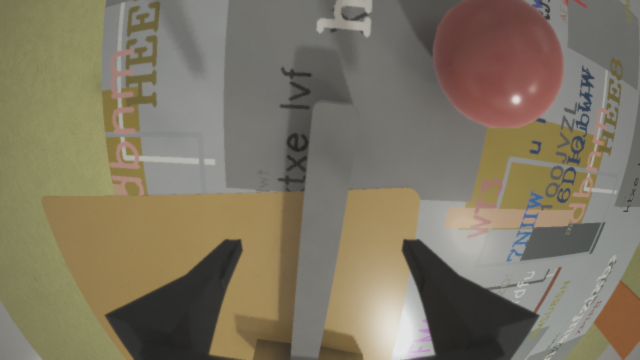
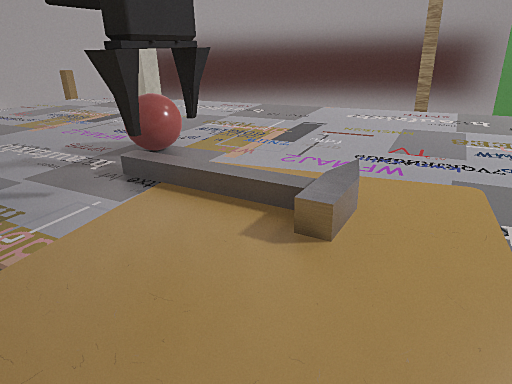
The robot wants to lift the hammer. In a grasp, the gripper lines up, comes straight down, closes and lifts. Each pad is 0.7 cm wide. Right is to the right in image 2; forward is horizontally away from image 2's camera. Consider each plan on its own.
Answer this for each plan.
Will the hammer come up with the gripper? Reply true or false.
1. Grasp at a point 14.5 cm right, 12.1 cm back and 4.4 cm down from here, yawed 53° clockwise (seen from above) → false
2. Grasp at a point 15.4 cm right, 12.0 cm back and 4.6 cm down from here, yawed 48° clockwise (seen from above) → false
